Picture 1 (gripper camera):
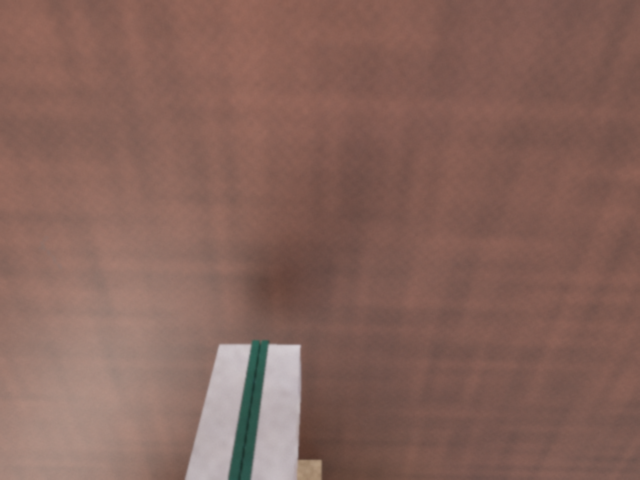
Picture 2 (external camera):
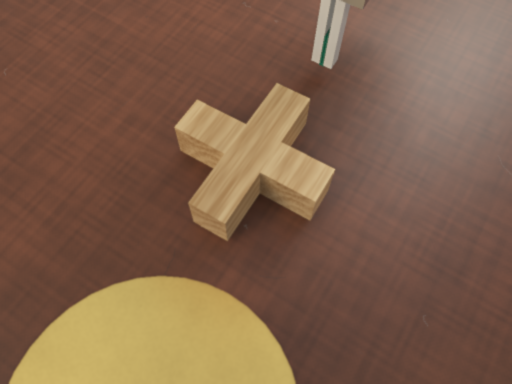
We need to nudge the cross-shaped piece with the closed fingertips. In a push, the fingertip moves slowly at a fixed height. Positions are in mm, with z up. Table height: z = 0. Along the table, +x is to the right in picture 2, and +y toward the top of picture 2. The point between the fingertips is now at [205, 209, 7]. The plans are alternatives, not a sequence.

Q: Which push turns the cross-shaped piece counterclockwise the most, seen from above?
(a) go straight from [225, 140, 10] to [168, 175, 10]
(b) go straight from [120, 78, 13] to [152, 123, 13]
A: (a)

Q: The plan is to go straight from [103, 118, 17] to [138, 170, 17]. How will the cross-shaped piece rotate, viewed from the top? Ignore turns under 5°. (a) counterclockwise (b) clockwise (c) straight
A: b

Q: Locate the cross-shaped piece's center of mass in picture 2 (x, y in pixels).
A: [252, 159]

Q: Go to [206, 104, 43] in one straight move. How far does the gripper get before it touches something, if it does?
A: All the way

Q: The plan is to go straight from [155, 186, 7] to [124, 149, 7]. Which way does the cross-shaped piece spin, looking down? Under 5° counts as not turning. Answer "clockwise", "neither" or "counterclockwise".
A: counterclockwise

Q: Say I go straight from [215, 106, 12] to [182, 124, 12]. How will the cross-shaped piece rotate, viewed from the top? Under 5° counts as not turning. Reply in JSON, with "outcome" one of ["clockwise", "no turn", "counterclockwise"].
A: {"outcome": "no turn"}

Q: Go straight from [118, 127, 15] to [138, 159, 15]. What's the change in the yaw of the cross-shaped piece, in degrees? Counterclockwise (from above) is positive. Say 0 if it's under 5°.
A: -28

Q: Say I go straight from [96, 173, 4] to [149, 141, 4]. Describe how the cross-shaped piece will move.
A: It slides along with almost no turn.

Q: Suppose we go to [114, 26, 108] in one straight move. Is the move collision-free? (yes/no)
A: no

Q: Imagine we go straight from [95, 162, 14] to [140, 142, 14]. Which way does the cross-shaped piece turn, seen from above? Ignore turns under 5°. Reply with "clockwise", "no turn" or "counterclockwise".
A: no turn

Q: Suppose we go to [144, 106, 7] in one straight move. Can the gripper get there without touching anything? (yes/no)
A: no

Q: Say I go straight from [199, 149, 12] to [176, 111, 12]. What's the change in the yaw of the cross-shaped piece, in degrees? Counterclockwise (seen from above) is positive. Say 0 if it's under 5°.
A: -30

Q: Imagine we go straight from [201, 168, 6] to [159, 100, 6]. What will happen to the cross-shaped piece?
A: It slides, and turns clockwise by about 40° (seen from above).
